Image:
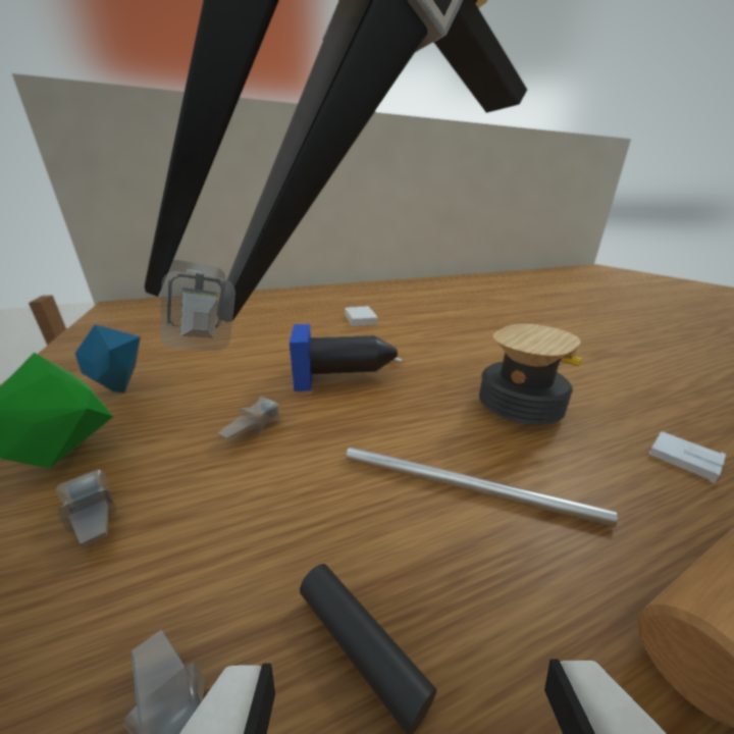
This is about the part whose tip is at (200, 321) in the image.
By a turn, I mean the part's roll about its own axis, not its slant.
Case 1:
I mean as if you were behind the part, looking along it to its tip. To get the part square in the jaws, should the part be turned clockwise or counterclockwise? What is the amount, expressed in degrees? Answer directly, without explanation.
counterclockwise, 16.2°
